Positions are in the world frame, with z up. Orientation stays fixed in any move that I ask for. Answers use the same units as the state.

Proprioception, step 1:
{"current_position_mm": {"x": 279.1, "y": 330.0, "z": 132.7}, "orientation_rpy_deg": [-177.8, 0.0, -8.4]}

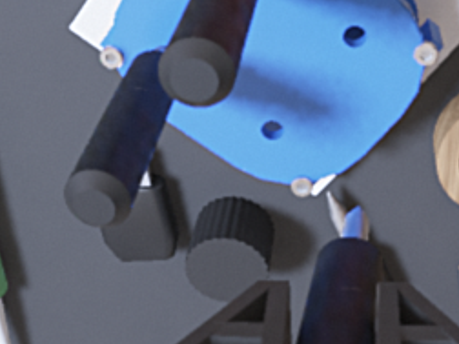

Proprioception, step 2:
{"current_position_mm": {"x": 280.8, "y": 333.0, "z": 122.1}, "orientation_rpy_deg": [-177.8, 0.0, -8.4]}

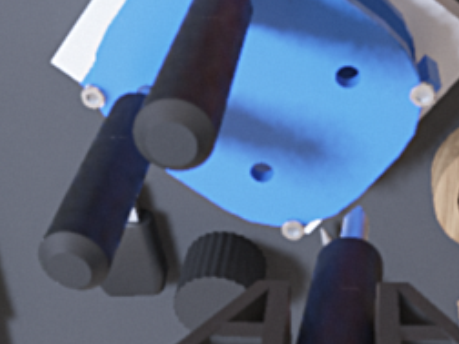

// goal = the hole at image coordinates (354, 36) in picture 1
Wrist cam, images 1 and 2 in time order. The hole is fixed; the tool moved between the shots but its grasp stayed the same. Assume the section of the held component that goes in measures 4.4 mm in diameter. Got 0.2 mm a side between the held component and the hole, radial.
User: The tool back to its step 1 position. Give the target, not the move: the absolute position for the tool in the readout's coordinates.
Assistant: {"x": 279.1, "y": 330.0, "z": 132.7}
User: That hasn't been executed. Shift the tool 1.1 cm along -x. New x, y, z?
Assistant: {"x": 269.8, "y": 333.0, "z": 122.1}
